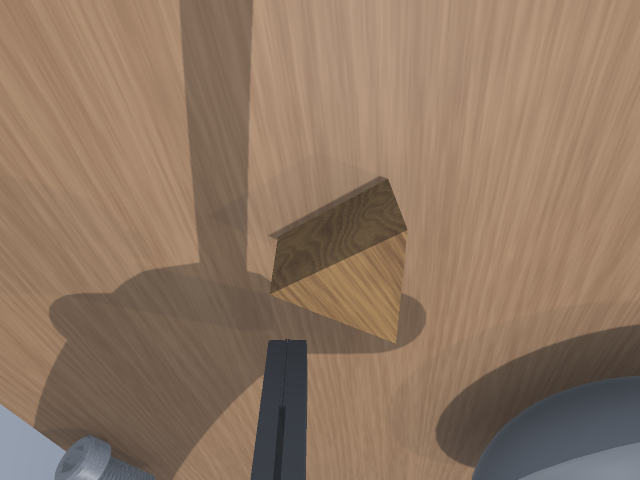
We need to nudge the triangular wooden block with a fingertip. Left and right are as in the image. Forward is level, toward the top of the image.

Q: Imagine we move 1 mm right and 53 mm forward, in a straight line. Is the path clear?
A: No.

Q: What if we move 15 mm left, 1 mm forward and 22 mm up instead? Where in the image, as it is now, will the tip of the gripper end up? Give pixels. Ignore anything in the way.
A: (236, 417)

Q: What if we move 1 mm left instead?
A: (285, 356)

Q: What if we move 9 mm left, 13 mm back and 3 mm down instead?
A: (269, 370)

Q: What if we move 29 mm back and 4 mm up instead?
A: (292, 406)
